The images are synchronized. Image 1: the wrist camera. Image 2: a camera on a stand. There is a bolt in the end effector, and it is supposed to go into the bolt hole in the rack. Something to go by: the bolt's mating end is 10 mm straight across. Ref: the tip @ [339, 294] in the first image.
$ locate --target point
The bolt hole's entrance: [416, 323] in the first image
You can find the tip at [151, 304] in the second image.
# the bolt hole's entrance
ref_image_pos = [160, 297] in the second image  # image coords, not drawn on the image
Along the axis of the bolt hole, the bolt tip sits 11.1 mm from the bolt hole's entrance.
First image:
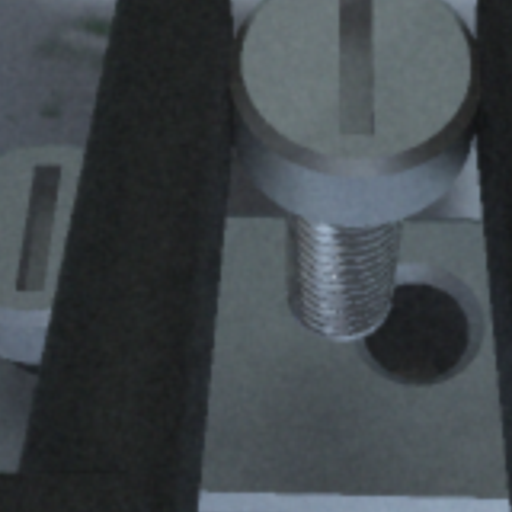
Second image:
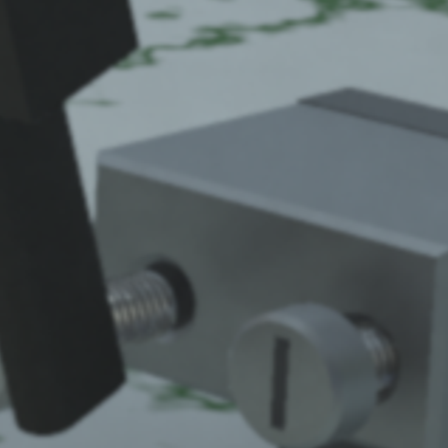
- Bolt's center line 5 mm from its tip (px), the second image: [126, 310]
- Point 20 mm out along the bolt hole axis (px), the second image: [65, 323]
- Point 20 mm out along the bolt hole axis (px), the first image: [426, 216]
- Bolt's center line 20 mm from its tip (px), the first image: [347, 181]

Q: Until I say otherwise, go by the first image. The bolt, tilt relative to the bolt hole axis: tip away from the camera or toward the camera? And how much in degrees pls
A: 1 degree away

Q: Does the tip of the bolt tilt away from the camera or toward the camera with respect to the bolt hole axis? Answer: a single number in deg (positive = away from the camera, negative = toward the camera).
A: 1

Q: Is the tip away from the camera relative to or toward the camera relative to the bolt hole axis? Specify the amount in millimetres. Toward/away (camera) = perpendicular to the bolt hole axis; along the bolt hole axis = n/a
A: 3.3 mm toward

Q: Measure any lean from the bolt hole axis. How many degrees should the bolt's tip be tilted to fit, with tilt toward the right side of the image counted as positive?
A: 2°
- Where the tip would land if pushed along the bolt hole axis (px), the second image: [203, 290]
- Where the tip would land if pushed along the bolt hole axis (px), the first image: [338, 350]

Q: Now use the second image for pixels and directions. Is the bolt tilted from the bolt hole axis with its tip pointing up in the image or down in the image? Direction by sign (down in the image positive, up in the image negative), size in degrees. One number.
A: 2
